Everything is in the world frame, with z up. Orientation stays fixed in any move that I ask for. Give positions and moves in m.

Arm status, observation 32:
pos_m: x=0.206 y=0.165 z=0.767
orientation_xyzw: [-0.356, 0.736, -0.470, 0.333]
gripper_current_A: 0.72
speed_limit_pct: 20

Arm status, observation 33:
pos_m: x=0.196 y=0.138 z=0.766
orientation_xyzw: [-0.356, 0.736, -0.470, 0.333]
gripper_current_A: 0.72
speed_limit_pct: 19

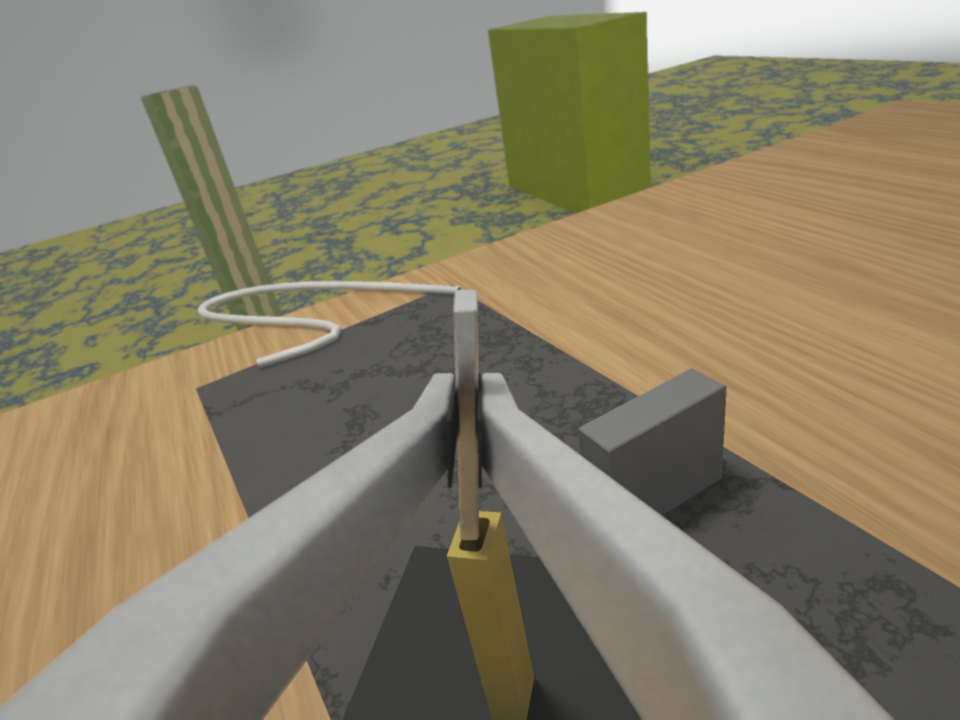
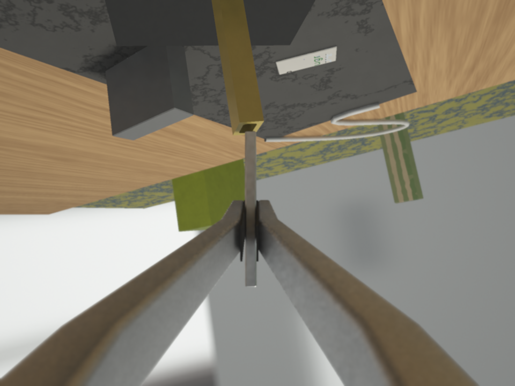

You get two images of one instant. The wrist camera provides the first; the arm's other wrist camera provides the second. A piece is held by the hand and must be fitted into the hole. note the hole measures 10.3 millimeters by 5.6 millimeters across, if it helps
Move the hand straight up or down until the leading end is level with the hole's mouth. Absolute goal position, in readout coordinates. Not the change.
x=0.196 y=0.138 z=0.764
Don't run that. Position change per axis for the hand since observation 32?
x=-0.010 y=-0.027 z=-0.001
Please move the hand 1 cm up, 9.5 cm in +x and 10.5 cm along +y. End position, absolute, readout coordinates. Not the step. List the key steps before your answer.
Now at x=0.196 y=0.138 z=0.766
Move by x=0.095 y=0.105 z=0.010
x: 0.196 + 0.095 = 0.291
y: 0.138 + 0.105 = 0.243
z: 0.766 + 0.010 = 0.776
So: x=0.291 y=0.243 z=0.776
